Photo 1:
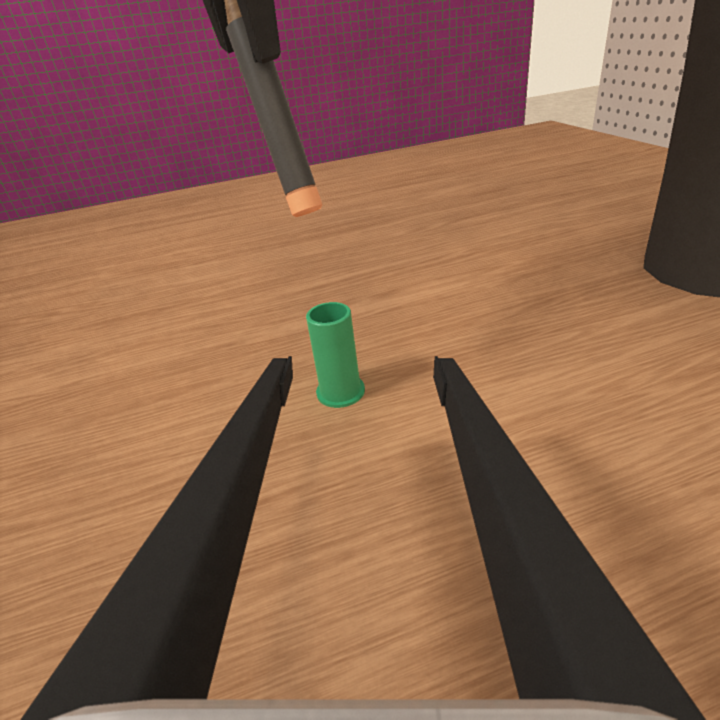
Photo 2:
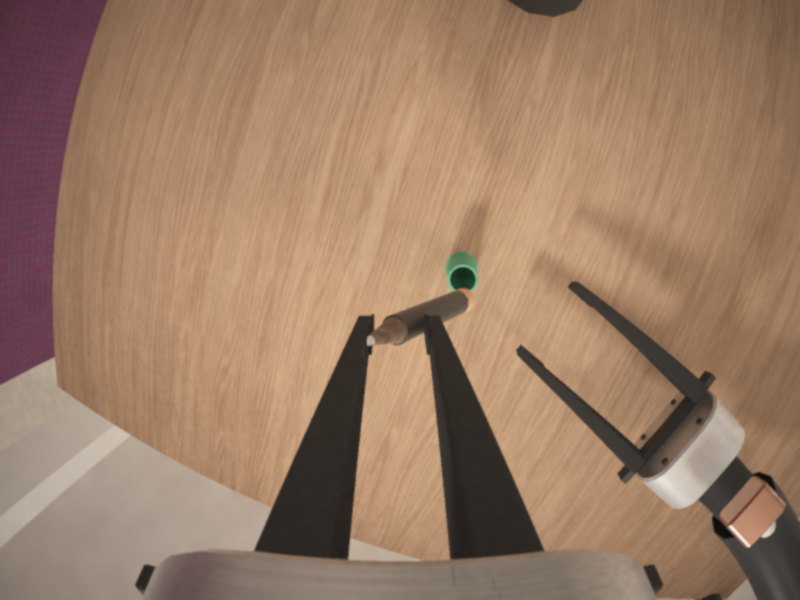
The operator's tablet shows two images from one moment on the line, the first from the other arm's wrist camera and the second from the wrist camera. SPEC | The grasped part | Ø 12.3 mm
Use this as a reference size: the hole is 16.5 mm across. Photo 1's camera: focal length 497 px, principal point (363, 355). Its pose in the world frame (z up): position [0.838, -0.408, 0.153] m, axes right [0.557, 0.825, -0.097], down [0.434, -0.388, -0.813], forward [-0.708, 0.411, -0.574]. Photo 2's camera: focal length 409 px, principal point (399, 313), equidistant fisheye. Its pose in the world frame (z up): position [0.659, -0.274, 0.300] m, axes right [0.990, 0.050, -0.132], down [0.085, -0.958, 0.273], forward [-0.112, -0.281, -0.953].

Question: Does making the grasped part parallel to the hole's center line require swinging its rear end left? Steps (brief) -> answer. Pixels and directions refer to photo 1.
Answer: Leading end at (308, 212)
50 mm back along its center line: (260, 76)
If it were straight, that would be at (283, 62)
The difference has a component of 26.4 px left
At about 2.93 px/mm, that's 26.4 / 2.93 = 9.0 mm
Its rear end leans asin(9.0 / 50) = 10° that way, so its leading end points right
Answer: No
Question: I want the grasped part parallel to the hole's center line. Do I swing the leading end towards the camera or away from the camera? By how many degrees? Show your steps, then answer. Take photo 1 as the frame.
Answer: If it were straight, the grasped part would be seen about 72° from end-on
It's seen about 95° from end-on
Its rear end leans 95 - 72 = 23° away from the camera, so its leading end points towards the camera
Answer: Away, 23°
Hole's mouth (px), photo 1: (328, 312)
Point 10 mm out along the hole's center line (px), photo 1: (325, 292)
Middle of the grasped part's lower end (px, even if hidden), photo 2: (464, 299)
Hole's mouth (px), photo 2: (462, 279)
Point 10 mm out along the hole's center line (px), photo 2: (463, 282)
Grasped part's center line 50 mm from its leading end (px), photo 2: (416, 320)
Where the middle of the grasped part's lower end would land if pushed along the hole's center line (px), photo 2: (462, 282)
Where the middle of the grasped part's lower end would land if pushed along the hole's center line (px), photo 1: (325, 314)
